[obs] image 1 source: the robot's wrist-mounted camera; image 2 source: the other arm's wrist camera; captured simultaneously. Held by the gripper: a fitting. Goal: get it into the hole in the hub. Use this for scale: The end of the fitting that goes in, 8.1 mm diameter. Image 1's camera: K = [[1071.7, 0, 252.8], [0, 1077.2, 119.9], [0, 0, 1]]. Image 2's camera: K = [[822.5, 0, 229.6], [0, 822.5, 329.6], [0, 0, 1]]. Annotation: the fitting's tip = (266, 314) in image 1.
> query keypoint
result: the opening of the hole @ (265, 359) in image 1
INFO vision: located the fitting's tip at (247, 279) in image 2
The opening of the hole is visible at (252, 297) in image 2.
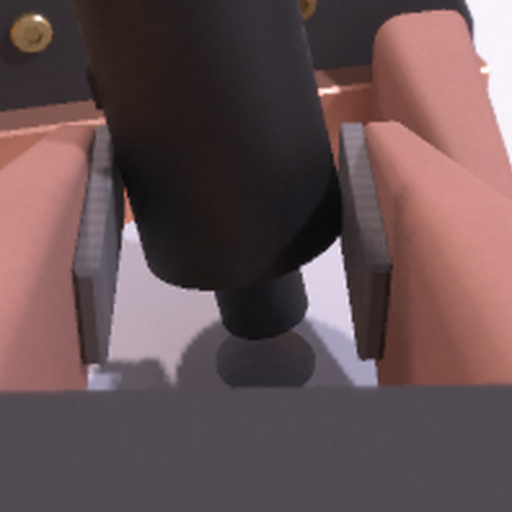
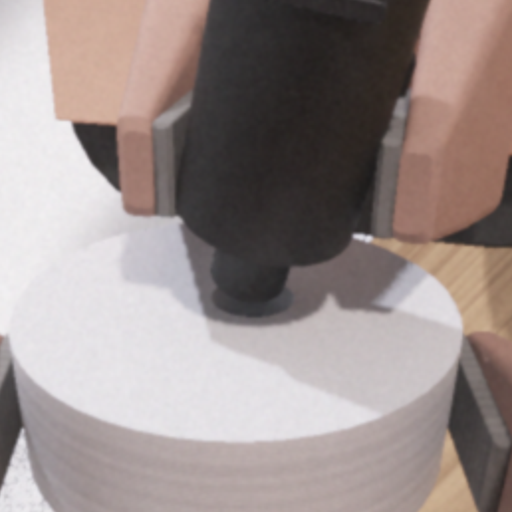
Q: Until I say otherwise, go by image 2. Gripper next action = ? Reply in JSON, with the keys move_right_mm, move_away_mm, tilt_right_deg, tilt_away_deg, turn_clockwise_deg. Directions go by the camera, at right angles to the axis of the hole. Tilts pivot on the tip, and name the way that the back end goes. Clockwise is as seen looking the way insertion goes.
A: {"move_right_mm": 0.6, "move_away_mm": 2.3, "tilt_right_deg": -11, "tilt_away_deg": 11, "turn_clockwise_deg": 0}
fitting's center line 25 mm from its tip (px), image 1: (201, 61)
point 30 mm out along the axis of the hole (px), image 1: (270, 69)
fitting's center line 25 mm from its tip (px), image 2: (304, 53)
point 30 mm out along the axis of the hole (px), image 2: (258, 8)
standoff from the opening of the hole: 3 mm
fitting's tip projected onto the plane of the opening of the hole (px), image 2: (247, 306)
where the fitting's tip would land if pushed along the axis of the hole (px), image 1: (265, 341)
